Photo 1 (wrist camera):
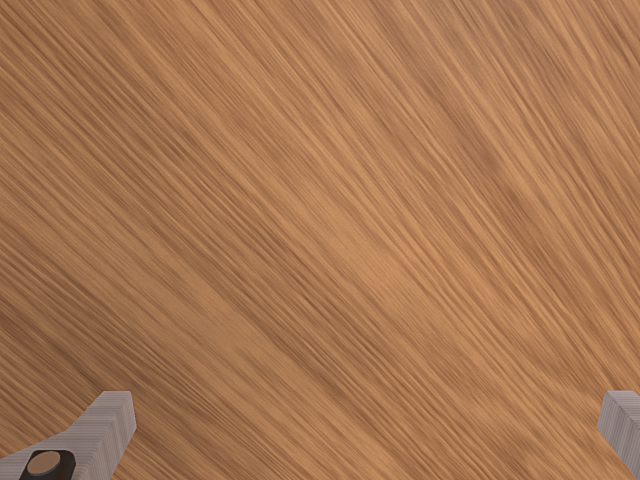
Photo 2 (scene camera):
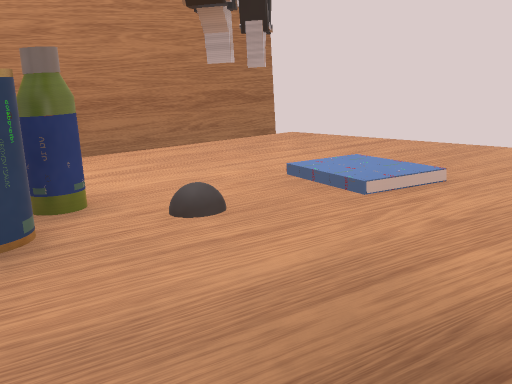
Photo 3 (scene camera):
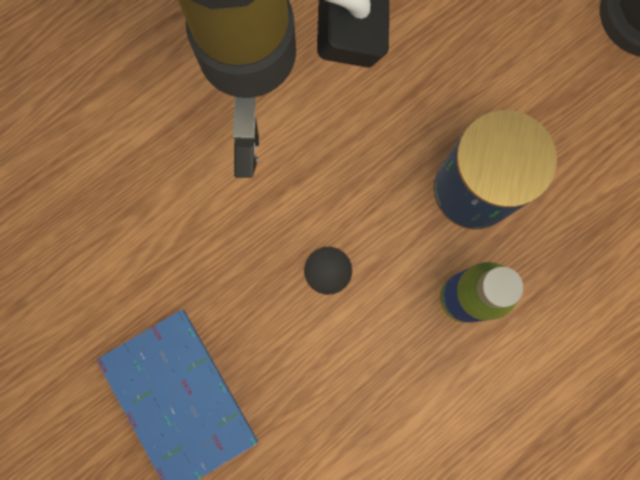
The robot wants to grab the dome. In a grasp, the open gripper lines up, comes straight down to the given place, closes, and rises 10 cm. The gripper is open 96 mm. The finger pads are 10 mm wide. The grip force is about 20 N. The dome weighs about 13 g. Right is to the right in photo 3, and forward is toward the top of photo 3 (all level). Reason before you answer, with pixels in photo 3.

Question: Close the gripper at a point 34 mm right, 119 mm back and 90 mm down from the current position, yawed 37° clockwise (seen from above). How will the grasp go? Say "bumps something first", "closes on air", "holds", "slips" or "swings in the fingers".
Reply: Open fingertips: [265, 292] and [334, 207]
Their height above the table: 11 mm
Way in: clear.
Between the pads: nothing. They close 6 mm to the side of it.
Answer: closes on air
